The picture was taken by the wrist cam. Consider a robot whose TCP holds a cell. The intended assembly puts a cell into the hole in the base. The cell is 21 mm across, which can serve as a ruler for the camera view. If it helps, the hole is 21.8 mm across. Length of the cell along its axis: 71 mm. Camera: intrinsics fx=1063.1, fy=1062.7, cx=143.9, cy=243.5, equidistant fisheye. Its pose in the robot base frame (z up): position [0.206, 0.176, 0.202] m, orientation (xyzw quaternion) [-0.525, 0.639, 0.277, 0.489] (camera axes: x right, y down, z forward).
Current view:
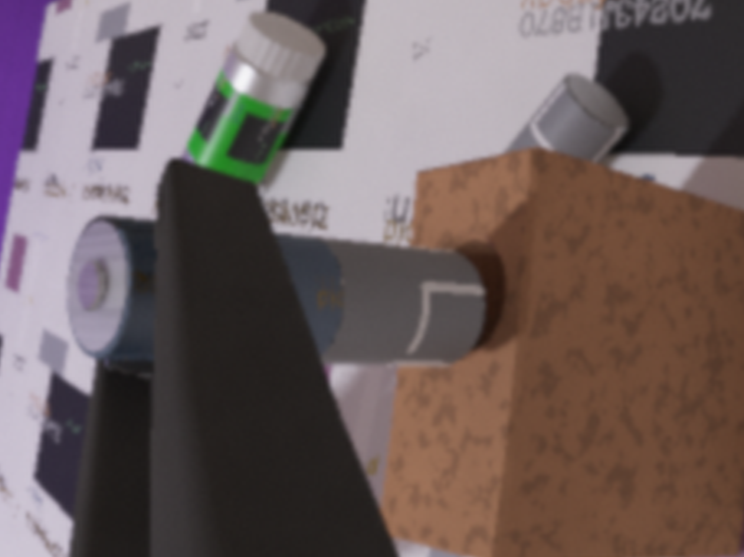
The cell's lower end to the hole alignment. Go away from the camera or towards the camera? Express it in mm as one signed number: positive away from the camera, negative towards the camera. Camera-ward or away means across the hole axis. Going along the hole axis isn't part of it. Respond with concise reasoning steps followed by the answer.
Tip at (443, 308), hole at (462, 295)
Gap along the axis ≈ 7.6 mm
Pushed straight in, it lands at (475, 313)
Its miss has a component of 16.0 px towards the camera
Scale that way ≈ 3.35 px/mm
Offset = 16.0 / 3.35 = 4.8 mm
=> +4.8
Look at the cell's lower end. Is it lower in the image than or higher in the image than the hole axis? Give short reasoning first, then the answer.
Tip at (443, 308), hole at (462, 295)
Gap along the axis ≈ 7.6 mm
Pushed straight in, it lands at (475, 313)
Its miss has a component of 15.6 px down in the image
Scale that way ≈ 5.36 px/mm
Offset = 15.6 / 5.36 = 2.9 mm
=> lower
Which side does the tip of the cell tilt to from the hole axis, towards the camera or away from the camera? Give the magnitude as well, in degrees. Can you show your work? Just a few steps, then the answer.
Tip at (443, 308)
50 mm back along its center line: (212, 293)
If it were straight, that would be at (196, 266)
The difference has a component of 17.0 px towards the camera
At about 2.72 px/mm, that's 17.0 / 2.72 = 6.2 mm
Its back end leans asin(6.2 / 50) = 7° that way, so its tip points away from the camera
=> away, 7°
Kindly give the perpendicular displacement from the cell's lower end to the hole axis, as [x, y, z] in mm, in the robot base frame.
[4.4, 3.4, 0.0]
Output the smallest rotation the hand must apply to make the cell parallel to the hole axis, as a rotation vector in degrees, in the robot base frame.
[-5, 6, 0]
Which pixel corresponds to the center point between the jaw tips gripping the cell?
(176, 254)
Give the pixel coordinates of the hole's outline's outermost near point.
(498, 301)
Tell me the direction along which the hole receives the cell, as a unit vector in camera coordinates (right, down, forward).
[0.92, 0.16, 0.37]
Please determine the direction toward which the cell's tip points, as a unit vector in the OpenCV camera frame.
[0.87, 0.08, 0.48]
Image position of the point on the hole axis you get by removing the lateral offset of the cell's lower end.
(430, 289)
